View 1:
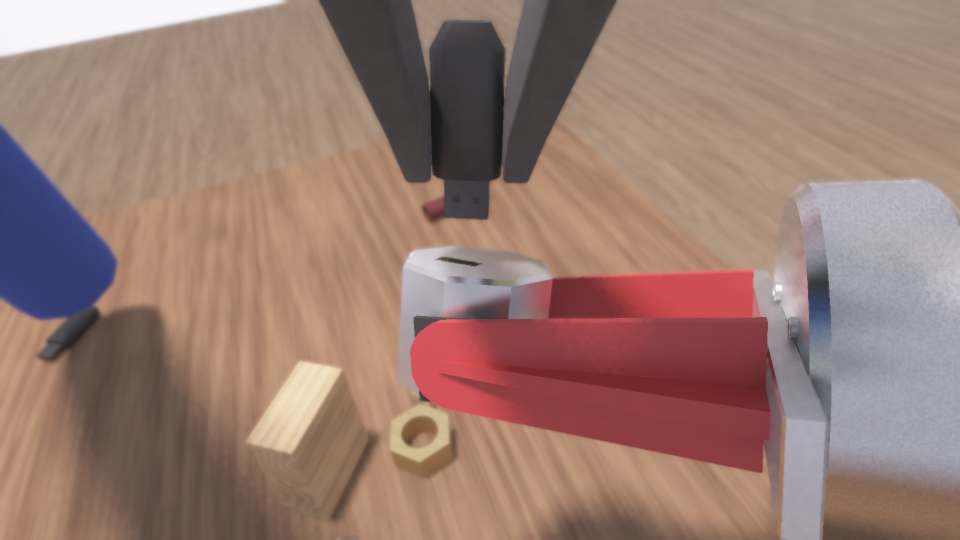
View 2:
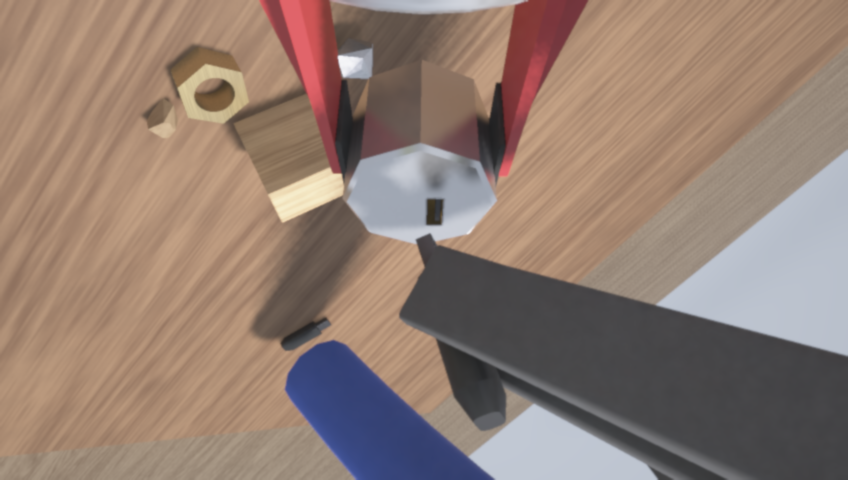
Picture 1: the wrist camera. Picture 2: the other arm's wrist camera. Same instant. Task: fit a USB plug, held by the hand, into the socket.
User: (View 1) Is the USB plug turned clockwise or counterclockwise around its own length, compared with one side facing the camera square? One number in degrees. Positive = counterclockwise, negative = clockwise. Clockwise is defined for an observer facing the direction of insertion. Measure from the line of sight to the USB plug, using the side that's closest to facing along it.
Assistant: -5
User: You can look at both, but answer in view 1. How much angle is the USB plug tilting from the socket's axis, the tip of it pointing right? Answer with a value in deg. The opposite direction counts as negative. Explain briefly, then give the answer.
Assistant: Tip at x=466, y=216
30 mm back along its center line: x=467, y=105
If it were straight, that would be at x=475, y=103
The difference has a component of 7.9 px left
At about 3.9 px/mm, that's 7.9 / 3.9 = 2.0 mm
Its back end leans asin(2.0 / 30) = 4° that way, so its tip points right
=> 4
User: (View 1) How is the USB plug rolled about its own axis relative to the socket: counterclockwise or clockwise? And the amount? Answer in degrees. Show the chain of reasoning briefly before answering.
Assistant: Across its tip, its midline runs from x=445, y=215 to x=488, y=217
Matched to the socket, that would run from x=447, y=212 to x=486, y=220
So it's rolled about 19° counterclockwise
=> counterclockwise, 19°
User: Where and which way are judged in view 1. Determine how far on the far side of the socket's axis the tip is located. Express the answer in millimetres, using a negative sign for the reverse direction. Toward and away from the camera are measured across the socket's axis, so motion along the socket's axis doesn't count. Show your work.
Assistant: View 1: tip at x=466, y=216, socket at x=458, y=261
View 2: tip at x=429, y=247, socket at x=434, y=212
Let g be the gap along the axis, d the offset away from view 1's camera, and s the offset to the right in view 1
s ≈ 1.3 mm
In view 1 it looks 12.6 mm out along the axis: 0.97 g + 0.23 d = 12.6
In view 2 it looks -1.5 mm across the axis (right is positive): -0.93 d - 0.36 s = -1.5
Solving: g = 12.7 mm, d = 1.1 mm
=> 1.1
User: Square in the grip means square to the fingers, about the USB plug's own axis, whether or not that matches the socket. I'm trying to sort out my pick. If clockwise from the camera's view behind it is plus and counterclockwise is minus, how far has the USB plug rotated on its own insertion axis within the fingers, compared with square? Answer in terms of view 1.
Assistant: 5°
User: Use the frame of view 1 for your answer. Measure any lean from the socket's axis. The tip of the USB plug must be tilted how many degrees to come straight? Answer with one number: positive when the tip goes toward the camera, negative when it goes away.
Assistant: +15°
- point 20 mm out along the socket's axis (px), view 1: x=464, y=189
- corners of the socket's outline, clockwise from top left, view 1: x=435, y=259, x=442, y=256, x=482, y=263, x=475, y=266
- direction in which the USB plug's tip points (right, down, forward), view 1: [-0.01, 0.88, 0.48]
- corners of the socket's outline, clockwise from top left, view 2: x=426, y=198, x=443, y=198, x=442, y=225, x=425, y=225
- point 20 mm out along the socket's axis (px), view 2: x=435, y=271
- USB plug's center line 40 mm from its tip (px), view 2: x=475, y=381
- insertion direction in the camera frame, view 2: [0.01, -0.81, 0.58]
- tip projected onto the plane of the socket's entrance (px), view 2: x=429, y=210
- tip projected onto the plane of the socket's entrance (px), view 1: x=463, y=261
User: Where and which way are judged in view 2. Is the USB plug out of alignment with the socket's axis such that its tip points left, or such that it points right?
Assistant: left
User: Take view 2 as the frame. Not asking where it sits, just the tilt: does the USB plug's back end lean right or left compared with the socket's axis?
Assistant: right
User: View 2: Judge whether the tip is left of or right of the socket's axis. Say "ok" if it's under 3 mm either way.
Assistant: ok
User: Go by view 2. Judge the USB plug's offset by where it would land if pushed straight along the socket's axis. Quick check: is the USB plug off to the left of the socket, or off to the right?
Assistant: It's off to the left.
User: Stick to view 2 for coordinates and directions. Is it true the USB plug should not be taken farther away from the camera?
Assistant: No
